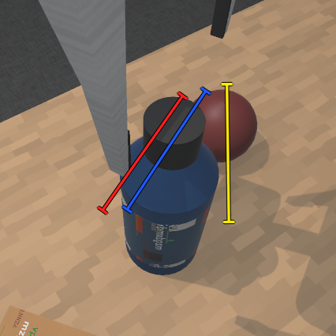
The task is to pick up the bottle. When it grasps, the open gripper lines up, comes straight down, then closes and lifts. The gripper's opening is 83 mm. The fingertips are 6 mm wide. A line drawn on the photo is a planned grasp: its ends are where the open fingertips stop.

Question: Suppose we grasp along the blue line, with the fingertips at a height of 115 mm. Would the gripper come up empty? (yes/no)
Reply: no
